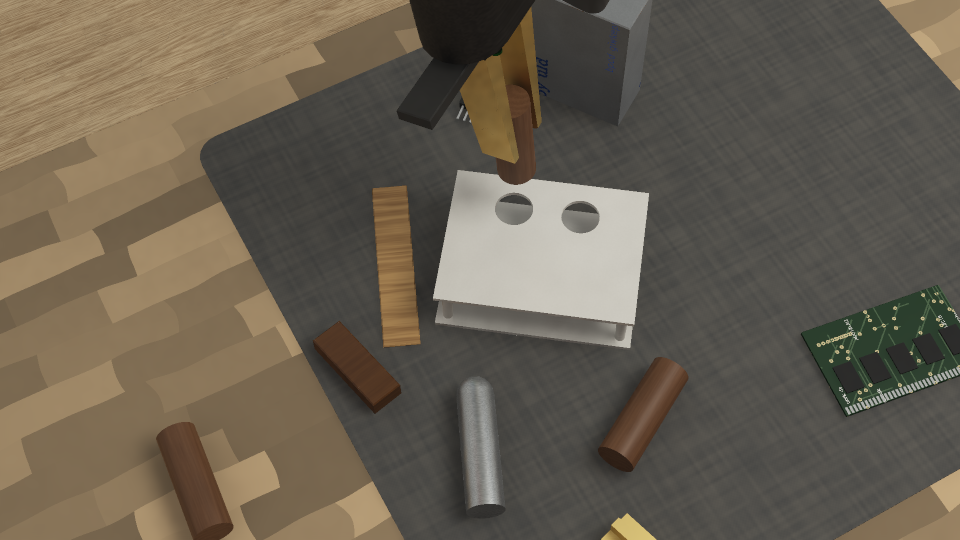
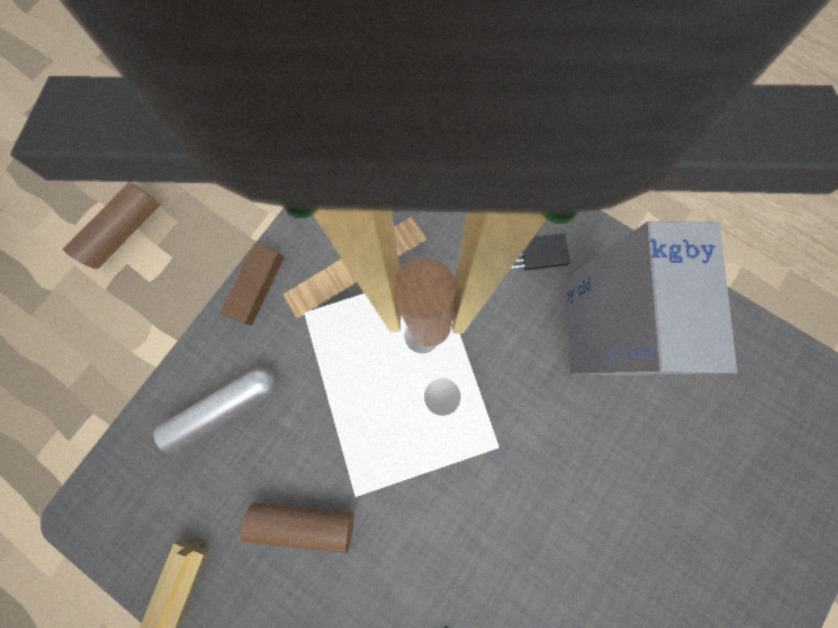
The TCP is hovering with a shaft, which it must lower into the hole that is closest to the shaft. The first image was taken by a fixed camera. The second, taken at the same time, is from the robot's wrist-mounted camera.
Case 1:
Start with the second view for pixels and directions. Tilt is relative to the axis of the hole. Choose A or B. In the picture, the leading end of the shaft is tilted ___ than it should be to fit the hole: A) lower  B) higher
A

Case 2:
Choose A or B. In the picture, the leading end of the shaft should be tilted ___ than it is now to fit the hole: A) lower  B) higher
B

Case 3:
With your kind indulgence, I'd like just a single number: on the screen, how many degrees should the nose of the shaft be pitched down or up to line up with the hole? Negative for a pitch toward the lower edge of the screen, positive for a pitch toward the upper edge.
+3°

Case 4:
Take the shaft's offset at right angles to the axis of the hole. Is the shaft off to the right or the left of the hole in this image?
The right

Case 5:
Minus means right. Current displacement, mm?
-4 mm

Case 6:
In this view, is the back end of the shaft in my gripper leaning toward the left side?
Yes
